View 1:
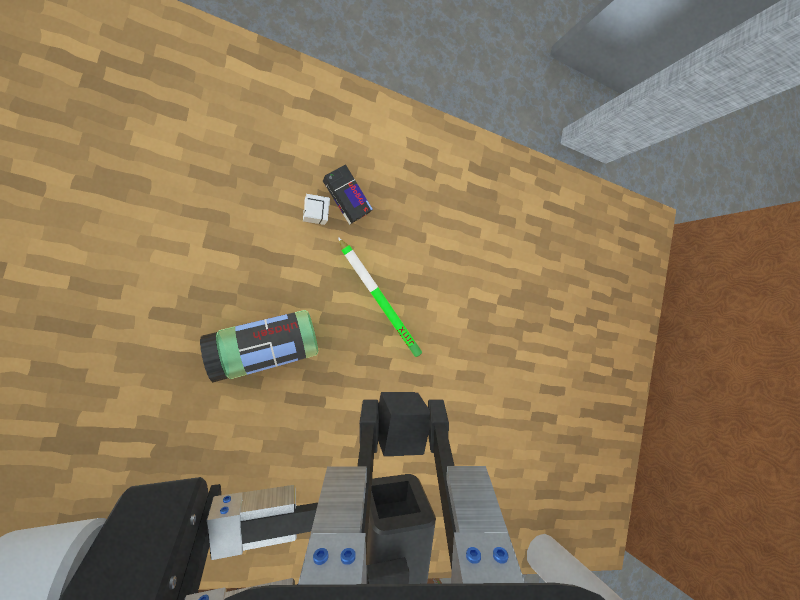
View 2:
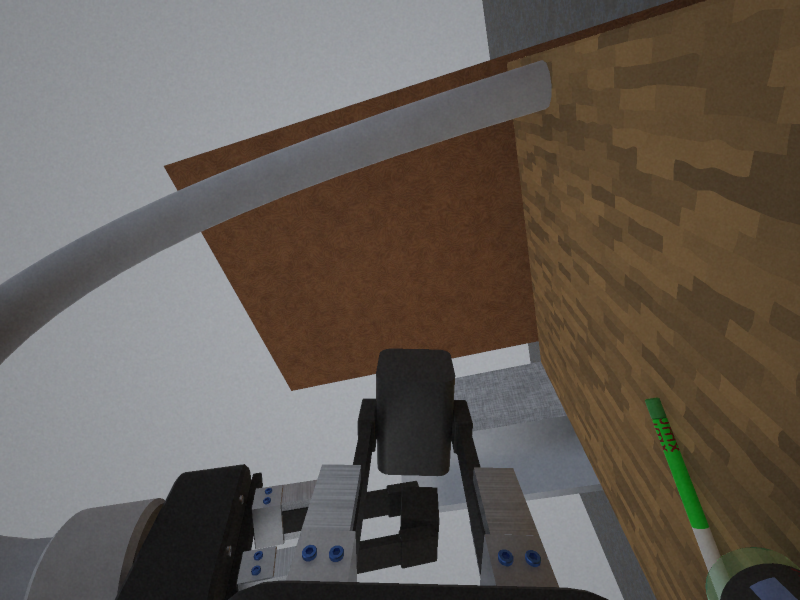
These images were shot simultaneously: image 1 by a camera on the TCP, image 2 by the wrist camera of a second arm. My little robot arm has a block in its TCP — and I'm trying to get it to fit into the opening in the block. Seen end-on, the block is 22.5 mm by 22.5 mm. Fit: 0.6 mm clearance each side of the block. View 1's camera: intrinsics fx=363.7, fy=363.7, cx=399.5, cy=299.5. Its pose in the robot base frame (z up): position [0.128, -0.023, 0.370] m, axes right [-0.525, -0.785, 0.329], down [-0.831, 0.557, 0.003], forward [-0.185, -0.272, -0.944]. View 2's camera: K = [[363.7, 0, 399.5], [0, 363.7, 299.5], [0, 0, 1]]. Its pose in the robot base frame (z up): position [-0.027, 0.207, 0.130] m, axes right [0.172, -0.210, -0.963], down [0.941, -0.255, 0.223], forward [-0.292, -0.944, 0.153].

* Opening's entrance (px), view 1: [394, 498]
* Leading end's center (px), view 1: [398, 443]
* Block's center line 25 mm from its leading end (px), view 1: [405, 402]
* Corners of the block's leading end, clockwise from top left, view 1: [375, 431], [410, 430], [422, 454], [384, 456]
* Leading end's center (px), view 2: [419, 502]
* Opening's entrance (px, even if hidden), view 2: [415, 455]
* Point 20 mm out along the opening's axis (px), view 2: [414, 483]
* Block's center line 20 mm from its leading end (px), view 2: [418, 524]
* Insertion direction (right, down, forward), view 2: [0.01, -0.95, -0.31]
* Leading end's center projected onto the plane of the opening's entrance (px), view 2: [421, 455]
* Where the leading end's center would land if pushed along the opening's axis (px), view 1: [393, 493]

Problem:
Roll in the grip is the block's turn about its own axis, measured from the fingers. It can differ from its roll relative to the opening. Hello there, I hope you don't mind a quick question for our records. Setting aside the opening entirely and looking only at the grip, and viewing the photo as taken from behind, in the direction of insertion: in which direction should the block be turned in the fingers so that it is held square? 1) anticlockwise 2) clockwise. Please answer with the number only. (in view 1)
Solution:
2

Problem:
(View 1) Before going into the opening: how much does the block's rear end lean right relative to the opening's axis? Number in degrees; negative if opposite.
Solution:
4.6

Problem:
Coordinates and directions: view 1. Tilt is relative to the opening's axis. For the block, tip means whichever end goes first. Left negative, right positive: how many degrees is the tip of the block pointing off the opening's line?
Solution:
-4.6°

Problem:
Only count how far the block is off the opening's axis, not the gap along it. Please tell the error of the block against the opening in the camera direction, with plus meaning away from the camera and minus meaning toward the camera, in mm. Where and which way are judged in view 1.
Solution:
+3 mm

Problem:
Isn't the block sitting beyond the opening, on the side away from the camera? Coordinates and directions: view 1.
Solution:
Yes

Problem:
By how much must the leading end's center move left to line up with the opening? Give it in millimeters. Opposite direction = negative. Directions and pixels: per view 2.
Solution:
3

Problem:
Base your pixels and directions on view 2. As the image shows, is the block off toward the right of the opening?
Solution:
Yes
